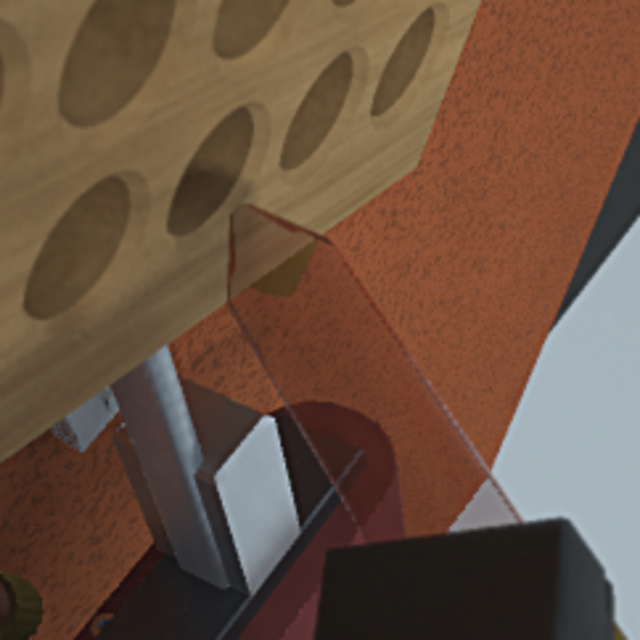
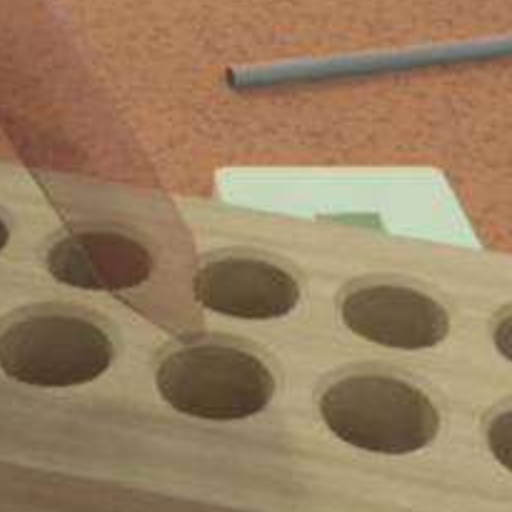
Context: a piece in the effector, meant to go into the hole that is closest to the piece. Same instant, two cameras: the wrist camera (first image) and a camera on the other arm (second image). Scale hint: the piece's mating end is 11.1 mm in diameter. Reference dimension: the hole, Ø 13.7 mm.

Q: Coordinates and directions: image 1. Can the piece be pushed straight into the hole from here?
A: Not yet. Tilt the piece's tail end 17° up in the image and 31° away from the camera, pivoting on its tip. Move the piece 1.7 mm up in the image and 2.2 mm away from the camera. Then slide it straight in.
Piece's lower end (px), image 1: (244, 216)
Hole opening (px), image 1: (220, 179)
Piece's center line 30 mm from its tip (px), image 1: (384, 437)
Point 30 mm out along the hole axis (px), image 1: (488, 352)
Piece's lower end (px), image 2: (195, 337)
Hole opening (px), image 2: (216, 373)
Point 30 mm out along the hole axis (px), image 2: (240, 130)
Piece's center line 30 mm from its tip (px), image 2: (46, 96)
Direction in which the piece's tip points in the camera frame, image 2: [0.47, 0.73, 0.50]
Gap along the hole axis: 4.5 mm
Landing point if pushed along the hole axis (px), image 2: (192, 369)
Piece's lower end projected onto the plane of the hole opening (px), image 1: (203, 190)
